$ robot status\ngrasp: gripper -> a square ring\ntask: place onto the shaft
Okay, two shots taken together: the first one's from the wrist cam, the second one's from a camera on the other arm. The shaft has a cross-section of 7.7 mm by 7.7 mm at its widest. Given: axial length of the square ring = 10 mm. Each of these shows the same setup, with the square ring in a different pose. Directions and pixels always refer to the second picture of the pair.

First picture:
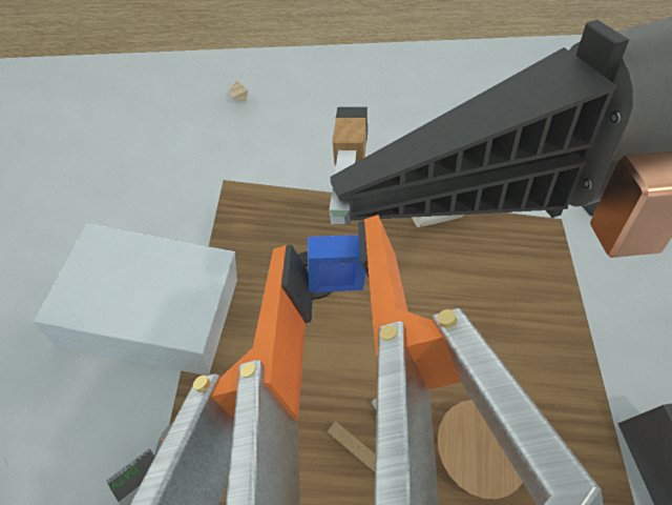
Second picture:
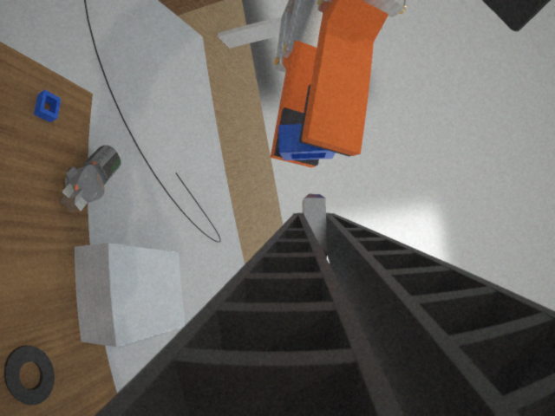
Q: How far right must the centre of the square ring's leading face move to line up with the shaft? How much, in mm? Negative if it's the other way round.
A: 1
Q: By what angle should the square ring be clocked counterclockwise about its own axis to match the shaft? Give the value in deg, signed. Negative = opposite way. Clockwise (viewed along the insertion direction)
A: 7
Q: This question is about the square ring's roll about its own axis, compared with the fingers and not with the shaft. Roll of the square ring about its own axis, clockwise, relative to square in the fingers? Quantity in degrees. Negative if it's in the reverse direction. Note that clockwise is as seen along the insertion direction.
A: 24
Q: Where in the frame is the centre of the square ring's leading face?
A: (308, 155)

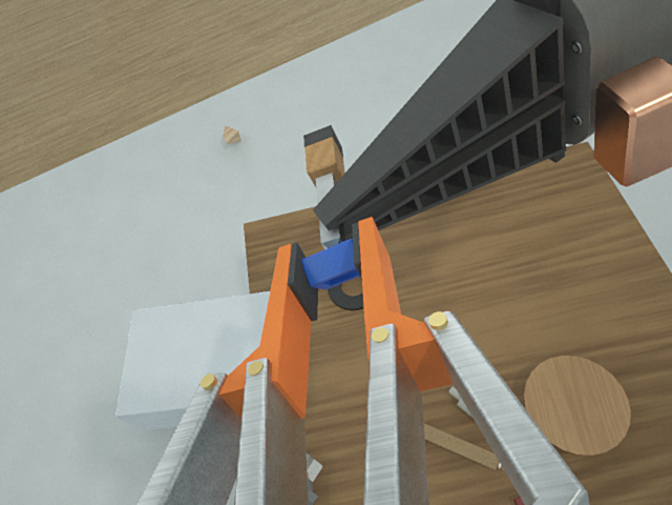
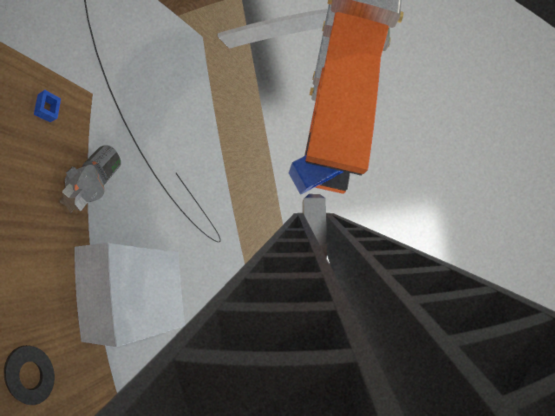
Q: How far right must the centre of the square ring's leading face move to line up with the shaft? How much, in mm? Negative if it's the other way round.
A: -5
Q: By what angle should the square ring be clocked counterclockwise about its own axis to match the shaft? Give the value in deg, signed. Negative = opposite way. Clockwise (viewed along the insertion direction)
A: 0
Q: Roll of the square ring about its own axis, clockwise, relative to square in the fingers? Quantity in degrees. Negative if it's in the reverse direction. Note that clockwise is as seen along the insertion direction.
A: 1
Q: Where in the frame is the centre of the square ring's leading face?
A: (326, 179)

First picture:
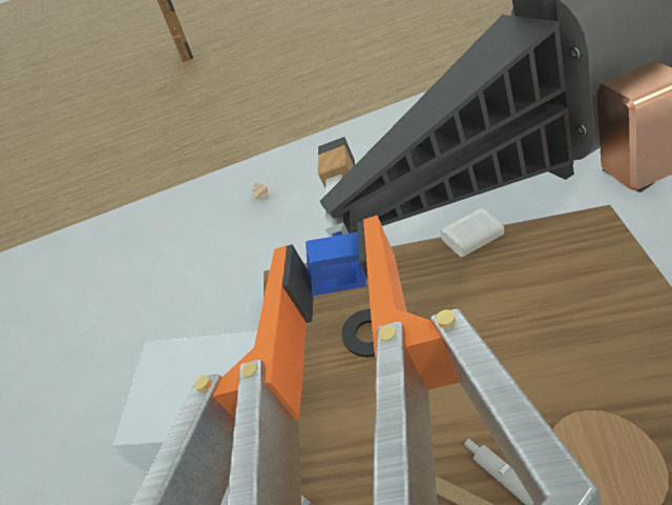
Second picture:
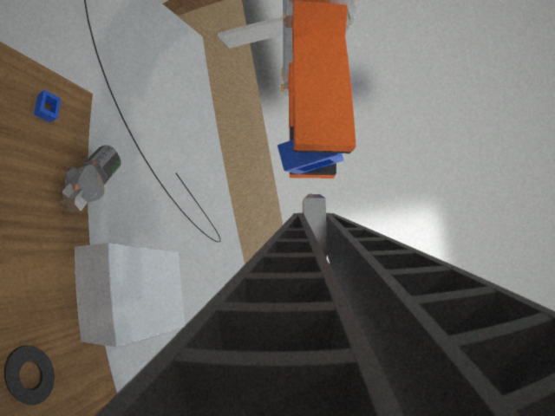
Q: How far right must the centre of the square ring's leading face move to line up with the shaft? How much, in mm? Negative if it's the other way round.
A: -1
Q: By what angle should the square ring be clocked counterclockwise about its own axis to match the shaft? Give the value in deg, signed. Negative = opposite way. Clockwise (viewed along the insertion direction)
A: 21
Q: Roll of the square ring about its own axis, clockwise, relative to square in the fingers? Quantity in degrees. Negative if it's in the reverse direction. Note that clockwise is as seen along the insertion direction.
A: 22
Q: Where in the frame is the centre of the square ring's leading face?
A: (316, 165)

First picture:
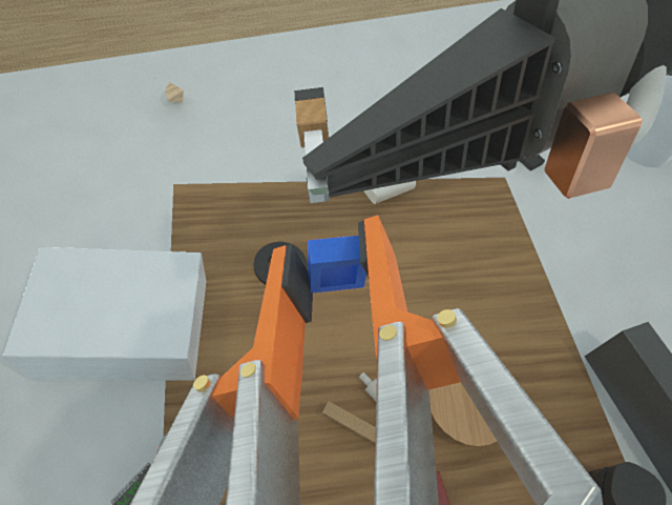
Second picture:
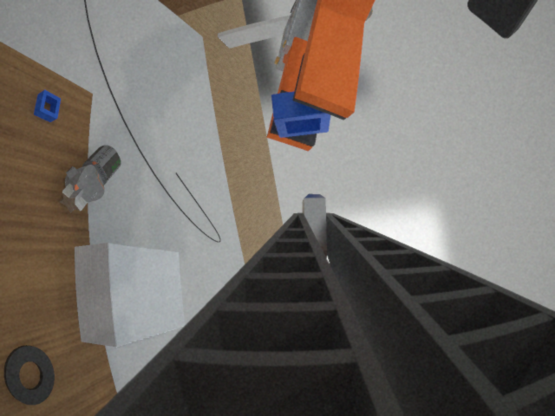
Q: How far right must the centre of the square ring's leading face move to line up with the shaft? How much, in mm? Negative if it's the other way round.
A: 3
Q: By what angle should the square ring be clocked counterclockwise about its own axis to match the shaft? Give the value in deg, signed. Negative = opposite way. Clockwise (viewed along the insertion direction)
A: 7
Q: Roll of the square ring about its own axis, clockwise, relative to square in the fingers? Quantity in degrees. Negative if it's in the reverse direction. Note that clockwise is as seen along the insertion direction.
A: 24
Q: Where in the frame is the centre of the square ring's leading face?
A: (303, 126)

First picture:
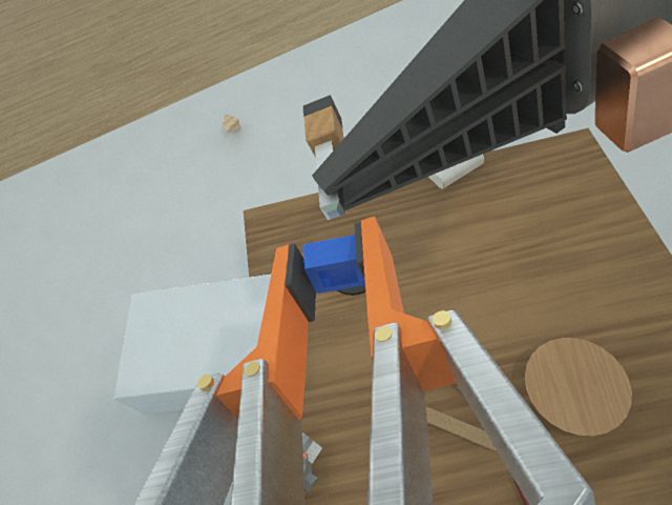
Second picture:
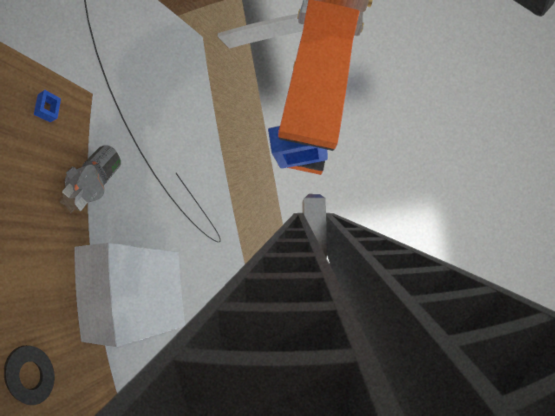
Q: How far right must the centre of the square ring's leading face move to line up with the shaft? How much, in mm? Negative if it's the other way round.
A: 4
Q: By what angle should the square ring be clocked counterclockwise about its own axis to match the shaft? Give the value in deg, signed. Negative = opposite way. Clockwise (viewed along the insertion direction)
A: 10
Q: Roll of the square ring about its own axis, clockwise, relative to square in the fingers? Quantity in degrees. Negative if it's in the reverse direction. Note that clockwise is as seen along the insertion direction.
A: 10
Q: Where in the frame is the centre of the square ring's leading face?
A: (301, 156)
